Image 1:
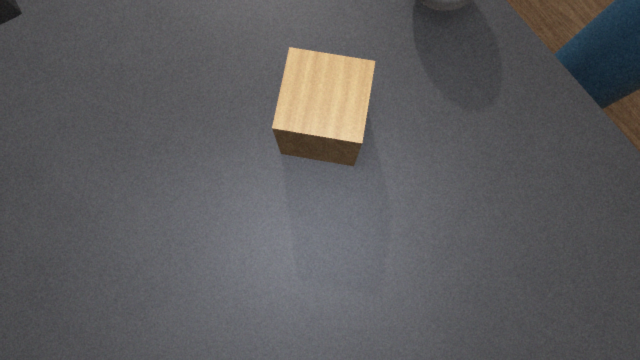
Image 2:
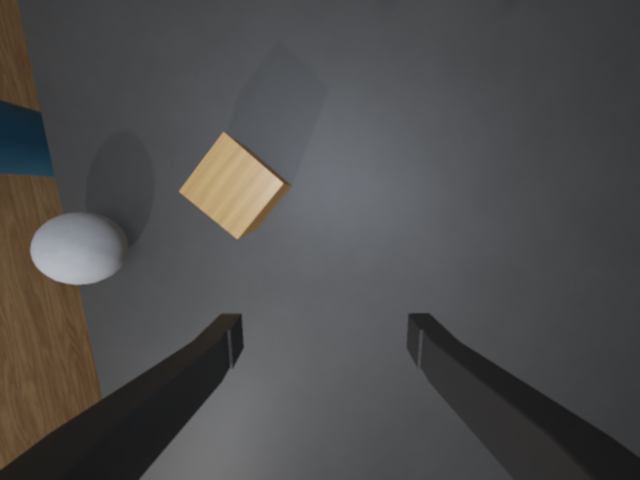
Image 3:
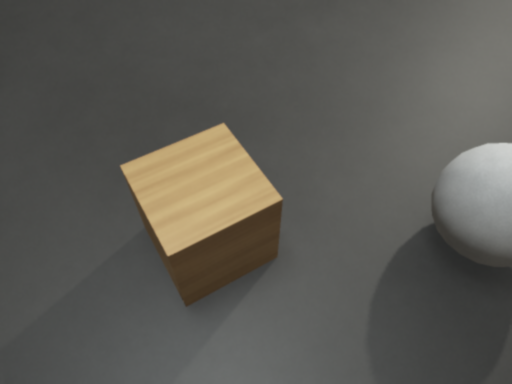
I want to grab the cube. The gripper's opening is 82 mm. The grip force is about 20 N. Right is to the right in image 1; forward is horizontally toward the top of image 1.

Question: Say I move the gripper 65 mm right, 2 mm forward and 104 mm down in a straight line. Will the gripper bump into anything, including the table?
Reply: No
